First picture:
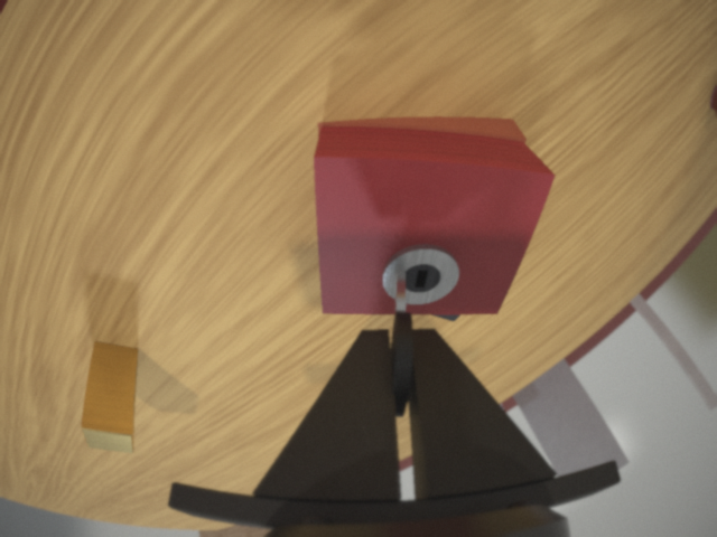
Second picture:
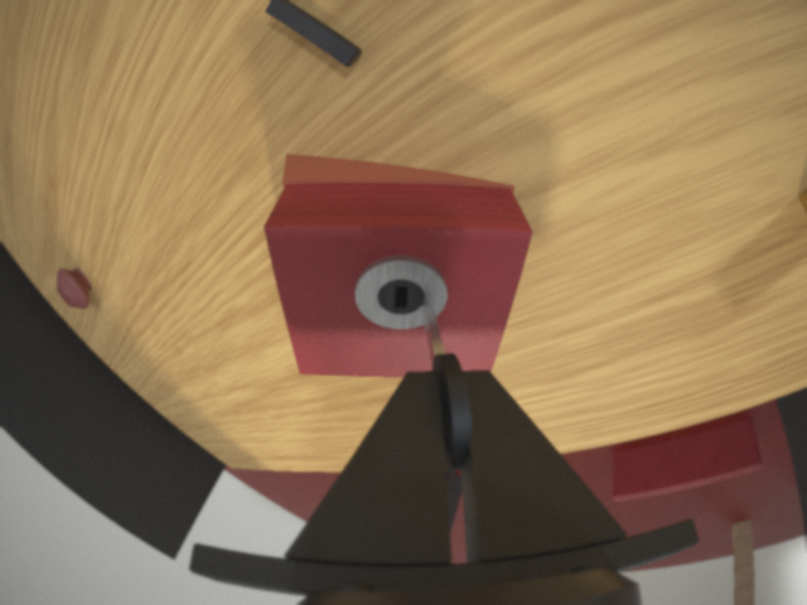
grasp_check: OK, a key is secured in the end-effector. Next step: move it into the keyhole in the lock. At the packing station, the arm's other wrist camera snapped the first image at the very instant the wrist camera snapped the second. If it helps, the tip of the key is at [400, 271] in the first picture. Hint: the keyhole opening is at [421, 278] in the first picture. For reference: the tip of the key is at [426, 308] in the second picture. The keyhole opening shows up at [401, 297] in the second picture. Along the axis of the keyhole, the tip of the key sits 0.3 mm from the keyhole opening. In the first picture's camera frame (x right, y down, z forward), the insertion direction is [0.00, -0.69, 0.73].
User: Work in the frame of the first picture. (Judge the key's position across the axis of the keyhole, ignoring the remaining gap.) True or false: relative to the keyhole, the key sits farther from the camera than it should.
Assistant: False
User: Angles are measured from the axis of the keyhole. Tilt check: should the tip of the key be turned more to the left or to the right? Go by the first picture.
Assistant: left
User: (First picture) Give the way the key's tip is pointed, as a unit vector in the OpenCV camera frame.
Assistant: [0.10, -0.69, 0.72]
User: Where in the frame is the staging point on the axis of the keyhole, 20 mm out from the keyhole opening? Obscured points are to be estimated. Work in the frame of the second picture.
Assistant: [401, 354]
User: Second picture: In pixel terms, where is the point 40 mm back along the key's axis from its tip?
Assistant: [453, 436]
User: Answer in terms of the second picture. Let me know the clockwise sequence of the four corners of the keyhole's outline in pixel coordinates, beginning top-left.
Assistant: [395, 286], [407, 286], [406, 308], [394, 307]
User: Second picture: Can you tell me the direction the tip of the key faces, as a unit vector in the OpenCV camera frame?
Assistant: [-0.10, -0.68, 0.73]
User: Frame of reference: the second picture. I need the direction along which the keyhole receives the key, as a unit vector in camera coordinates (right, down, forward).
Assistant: [0.00, -0.69, 0.73]
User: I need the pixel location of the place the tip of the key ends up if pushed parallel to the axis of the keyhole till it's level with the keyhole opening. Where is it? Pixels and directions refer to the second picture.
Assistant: [426, 307]
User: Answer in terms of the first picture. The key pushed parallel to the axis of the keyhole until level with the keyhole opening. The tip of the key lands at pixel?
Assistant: [400, 270]
